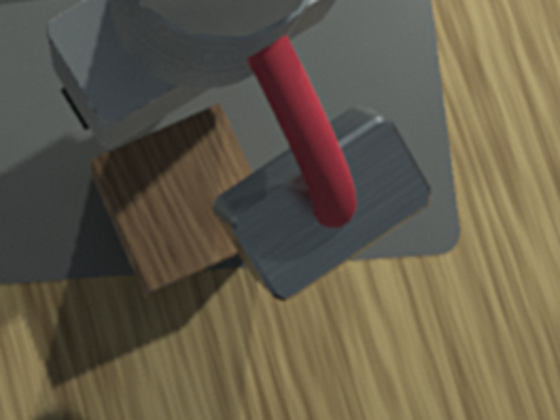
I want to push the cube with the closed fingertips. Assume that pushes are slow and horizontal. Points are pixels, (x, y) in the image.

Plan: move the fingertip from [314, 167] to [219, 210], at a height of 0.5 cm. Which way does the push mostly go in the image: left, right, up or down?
left

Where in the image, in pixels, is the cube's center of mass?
[180, 202]

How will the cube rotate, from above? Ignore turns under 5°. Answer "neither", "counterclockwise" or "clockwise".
clockwise
